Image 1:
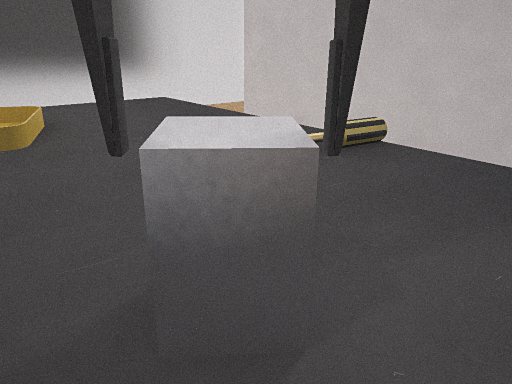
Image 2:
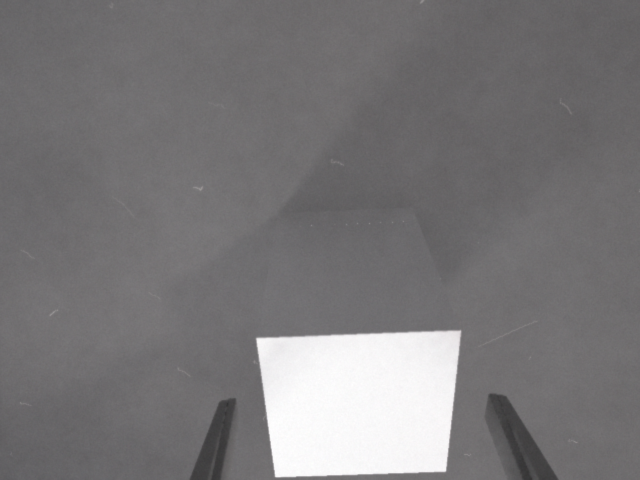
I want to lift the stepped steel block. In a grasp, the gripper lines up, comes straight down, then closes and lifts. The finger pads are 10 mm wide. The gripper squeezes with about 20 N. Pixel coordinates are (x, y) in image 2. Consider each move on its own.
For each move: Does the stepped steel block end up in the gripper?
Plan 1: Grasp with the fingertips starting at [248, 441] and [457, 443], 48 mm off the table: No.
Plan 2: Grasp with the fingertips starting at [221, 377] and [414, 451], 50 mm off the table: No.
